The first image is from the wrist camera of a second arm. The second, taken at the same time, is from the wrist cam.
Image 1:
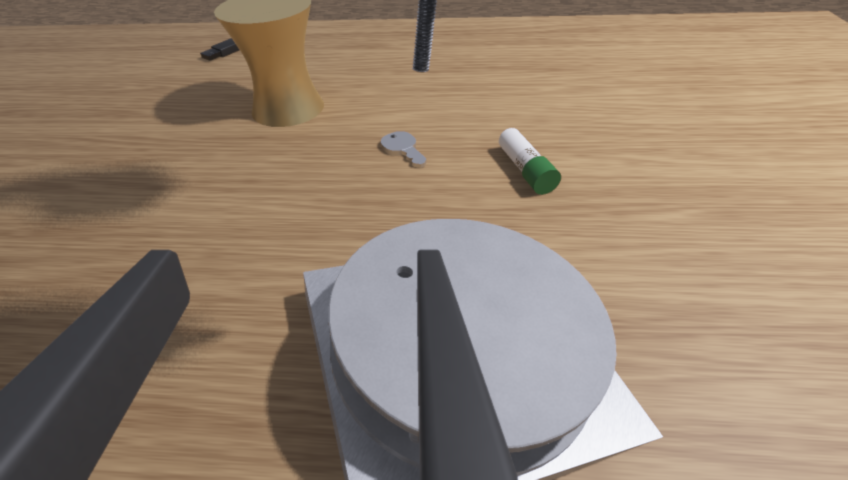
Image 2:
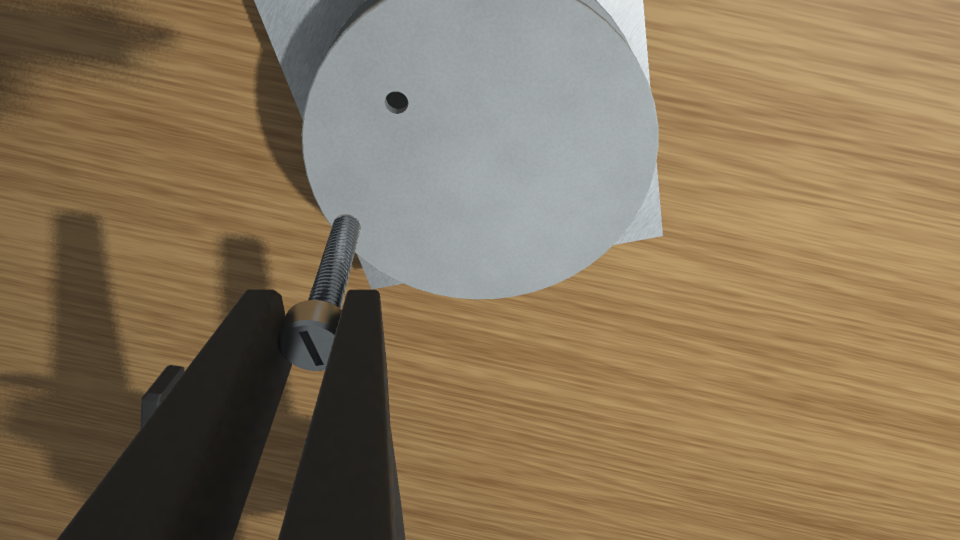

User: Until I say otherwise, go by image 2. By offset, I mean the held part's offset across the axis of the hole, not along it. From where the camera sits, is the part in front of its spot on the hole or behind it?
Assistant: in front
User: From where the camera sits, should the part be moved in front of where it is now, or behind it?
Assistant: behind
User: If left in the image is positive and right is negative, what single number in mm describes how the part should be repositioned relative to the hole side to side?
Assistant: -3 mm
